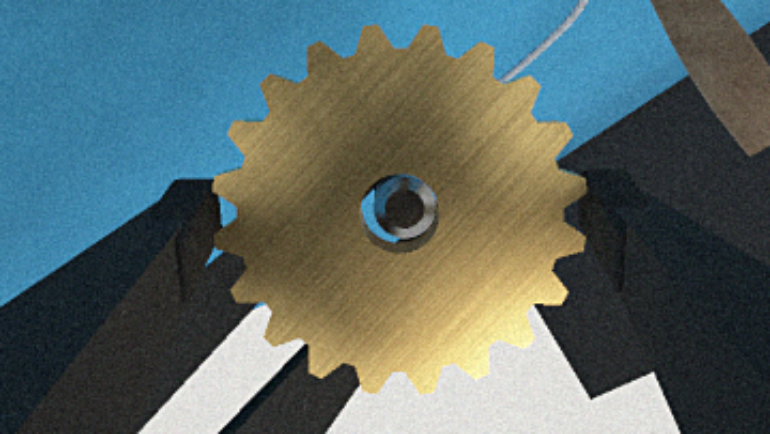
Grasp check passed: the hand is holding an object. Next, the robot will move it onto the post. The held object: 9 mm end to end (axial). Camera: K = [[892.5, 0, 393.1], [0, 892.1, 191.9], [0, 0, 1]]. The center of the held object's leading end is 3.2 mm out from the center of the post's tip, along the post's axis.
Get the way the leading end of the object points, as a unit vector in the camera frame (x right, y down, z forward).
[0.00, -0.12, 0.99]

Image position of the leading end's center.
[399, 205]

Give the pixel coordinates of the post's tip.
[404, 208]

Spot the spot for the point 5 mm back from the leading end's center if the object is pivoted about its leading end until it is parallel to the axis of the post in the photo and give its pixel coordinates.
[399, 210]

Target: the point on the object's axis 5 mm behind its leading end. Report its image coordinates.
[399, 210]

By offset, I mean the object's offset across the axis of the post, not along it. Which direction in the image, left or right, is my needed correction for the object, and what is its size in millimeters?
Right, 0.9 mm

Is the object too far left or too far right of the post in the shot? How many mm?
Left, 0.9 mm

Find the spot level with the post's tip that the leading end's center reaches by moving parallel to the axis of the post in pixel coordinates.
[399, 203]

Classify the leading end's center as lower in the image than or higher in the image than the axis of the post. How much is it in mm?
1.0 mm higher

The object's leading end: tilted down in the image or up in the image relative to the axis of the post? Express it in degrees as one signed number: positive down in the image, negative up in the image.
0
